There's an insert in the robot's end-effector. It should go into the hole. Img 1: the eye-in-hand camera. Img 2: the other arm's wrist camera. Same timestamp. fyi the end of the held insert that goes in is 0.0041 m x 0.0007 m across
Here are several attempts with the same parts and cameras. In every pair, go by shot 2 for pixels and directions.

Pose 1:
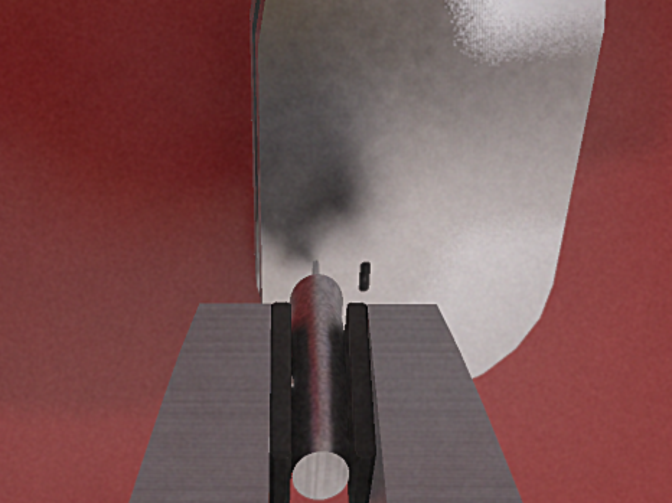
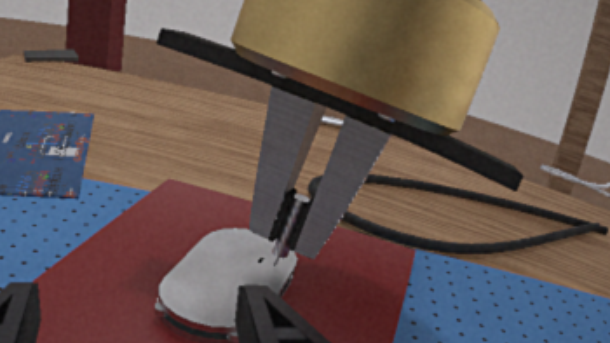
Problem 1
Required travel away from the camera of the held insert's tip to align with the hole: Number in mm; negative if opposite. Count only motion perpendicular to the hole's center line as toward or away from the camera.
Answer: 4.2
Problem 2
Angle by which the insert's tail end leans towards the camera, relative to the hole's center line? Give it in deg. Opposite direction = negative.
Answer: -9

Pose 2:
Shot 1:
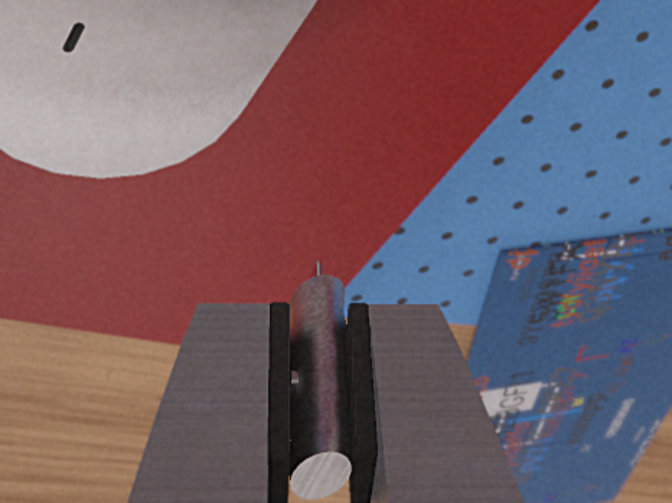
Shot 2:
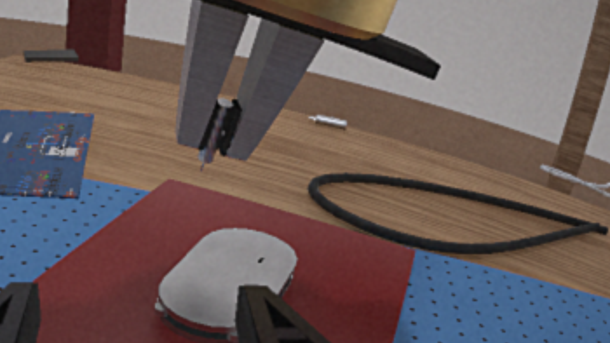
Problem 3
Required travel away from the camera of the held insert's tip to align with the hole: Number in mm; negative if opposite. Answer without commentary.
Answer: -8.3
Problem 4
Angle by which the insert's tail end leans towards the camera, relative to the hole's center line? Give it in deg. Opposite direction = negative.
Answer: 1

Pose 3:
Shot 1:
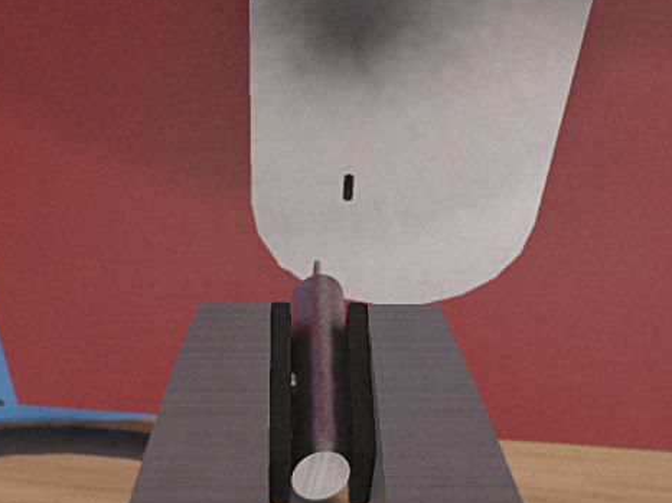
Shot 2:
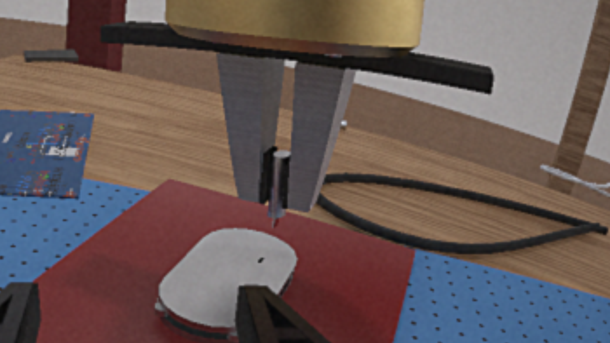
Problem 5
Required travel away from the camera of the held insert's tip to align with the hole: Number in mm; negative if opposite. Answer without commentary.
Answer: 1.7
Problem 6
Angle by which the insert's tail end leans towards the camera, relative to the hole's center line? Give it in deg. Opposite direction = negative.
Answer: -3

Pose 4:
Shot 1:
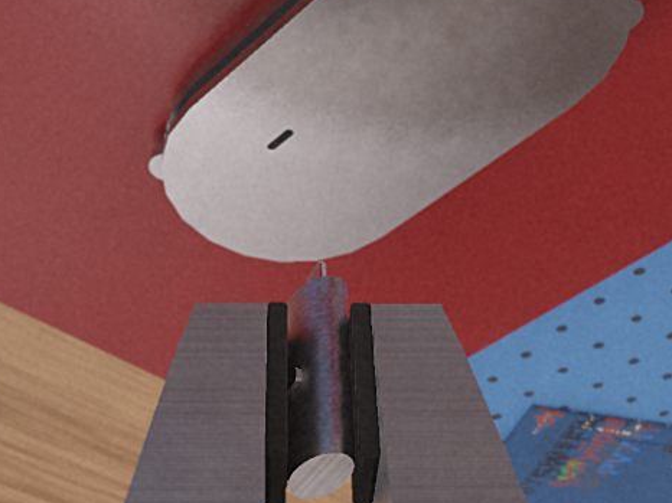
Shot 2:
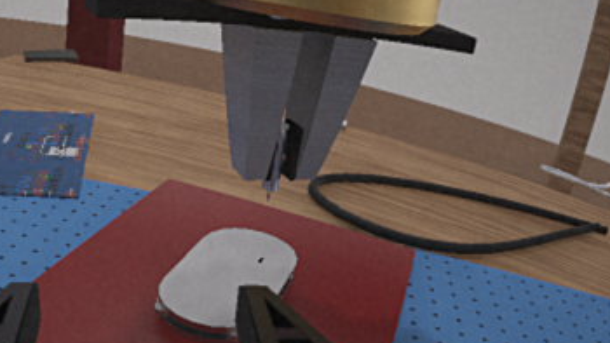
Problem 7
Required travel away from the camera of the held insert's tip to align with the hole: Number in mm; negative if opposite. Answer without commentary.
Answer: 5.5
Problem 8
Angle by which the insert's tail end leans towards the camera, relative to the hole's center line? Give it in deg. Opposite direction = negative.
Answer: 0

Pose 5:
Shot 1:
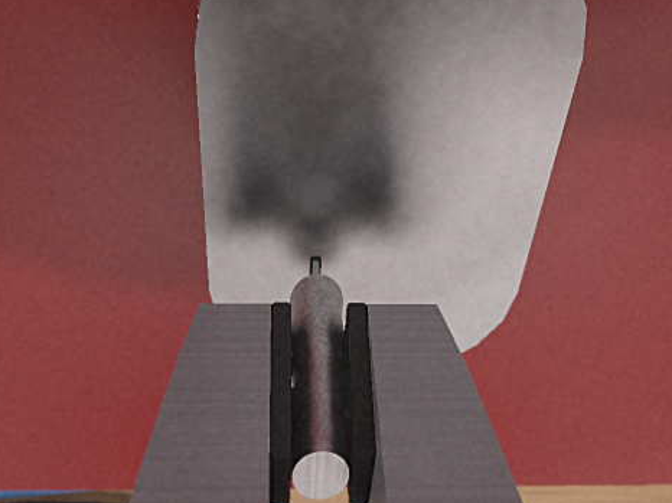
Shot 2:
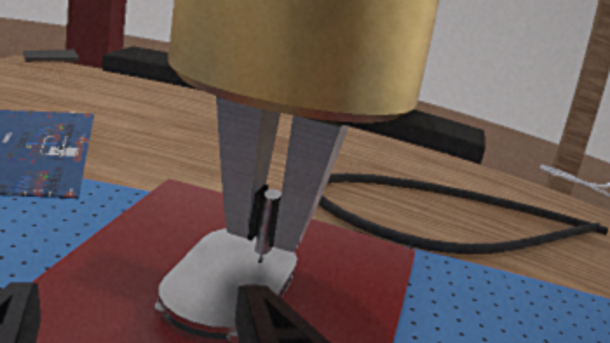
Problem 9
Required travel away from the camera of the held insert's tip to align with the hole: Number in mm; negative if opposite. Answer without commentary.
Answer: 0.0
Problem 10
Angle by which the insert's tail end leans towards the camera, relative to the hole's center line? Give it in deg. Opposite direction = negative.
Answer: 0

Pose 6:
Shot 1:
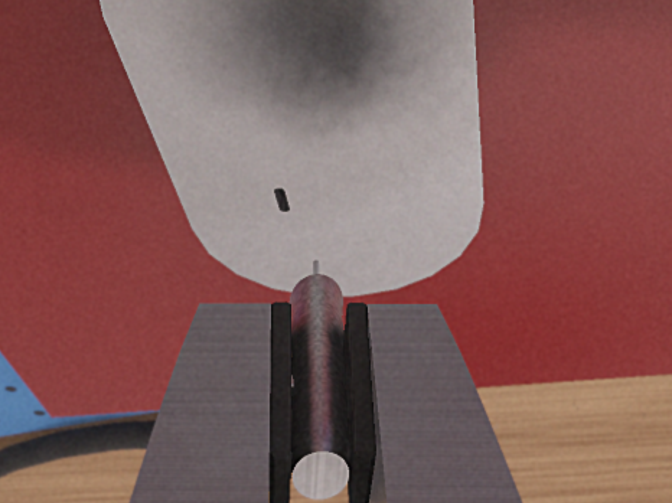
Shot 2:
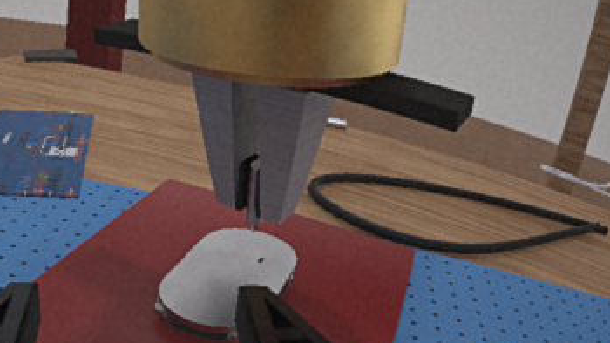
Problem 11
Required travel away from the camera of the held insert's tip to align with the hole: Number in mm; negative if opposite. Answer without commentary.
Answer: -1.0
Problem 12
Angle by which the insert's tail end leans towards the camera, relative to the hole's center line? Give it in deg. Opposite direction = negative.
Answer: 4
